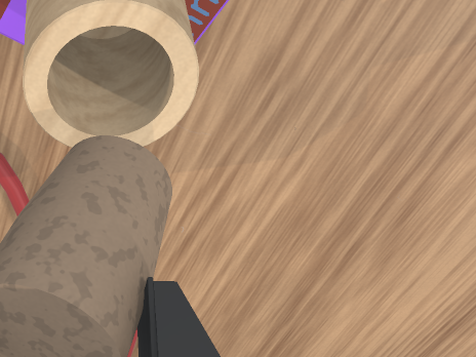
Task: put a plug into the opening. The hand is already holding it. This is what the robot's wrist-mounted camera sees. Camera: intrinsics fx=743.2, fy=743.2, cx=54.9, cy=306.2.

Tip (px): [116, 182]
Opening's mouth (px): [110, 84]
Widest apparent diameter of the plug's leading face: 114 px
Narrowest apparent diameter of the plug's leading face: 83 px
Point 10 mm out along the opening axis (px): [112, 115]
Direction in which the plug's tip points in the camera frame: [0.35, -0.73, 0.58]
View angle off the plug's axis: 44.0°
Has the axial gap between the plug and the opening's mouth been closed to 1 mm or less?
No
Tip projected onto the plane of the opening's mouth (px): [110, 102]
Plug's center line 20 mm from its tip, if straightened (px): [123, 263]
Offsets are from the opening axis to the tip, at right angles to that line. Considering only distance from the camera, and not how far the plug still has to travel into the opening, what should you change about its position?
Move it closer to the camera
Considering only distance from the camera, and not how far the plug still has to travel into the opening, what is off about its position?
It is too far from the camera
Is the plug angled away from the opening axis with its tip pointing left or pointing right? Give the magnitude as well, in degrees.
20.7° right
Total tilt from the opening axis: 20.8°
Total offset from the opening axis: 4 mm
